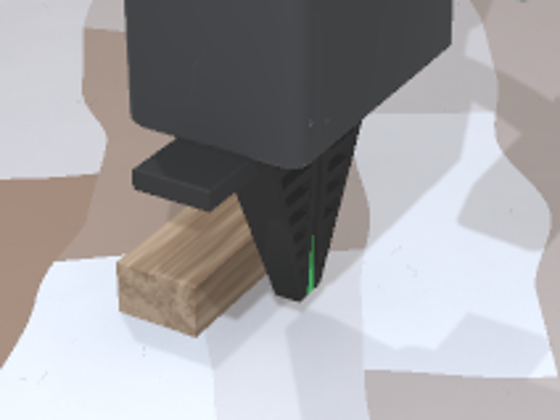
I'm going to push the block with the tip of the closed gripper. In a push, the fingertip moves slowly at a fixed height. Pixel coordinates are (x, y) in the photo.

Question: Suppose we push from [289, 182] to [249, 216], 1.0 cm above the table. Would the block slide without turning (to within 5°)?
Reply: Yes
